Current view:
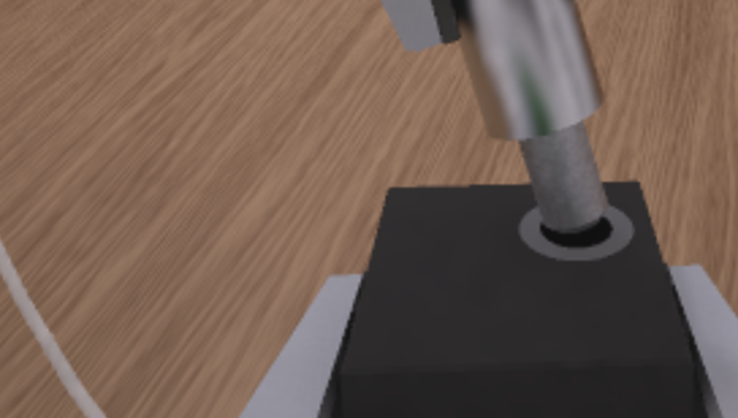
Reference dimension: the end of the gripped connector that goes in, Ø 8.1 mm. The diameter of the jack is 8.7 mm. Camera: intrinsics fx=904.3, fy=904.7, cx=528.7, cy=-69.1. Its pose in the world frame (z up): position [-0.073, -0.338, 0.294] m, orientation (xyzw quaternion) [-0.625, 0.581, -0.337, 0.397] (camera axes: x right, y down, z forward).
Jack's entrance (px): [576, 228]
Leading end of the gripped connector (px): [578, 220]
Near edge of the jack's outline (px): [576, 248]
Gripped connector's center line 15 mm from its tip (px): [542, 104]
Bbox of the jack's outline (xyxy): [539, 209, 612, 248]
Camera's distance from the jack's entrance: 11.4 cm
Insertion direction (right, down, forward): [0.01, 0.98, 0.22]
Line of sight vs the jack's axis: 59°
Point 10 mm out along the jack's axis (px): [575, 151]
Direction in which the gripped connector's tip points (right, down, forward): [0.28, 0.95, 0.13]
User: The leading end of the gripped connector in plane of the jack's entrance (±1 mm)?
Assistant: Yes
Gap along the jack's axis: 0.9 mm
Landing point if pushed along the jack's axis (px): [578, 228]
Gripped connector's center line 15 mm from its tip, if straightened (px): [577, 103]
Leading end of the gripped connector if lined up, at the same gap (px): [576, 221]
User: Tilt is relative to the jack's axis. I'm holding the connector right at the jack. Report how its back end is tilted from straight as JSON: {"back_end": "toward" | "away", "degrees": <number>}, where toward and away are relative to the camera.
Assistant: {"back_end": "away", "degrees": 4}
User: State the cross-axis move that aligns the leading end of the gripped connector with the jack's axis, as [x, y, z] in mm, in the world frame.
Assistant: [-0.1, 0.2, 0.0]
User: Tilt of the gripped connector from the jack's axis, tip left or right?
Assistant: Right
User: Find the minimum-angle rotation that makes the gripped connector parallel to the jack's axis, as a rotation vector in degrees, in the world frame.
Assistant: [15, -3, -4]
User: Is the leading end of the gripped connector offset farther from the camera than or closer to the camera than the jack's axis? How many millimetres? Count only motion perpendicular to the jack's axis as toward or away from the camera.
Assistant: 0.1 mm farther
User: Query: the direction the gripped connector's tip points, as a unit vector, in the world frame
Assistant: [-0.29, -0.28, -0.91]
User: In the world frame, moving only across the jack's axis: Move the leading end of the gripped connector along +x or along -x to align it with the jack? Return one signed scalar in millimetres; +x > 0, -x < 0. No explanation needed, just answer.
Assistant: -0.1
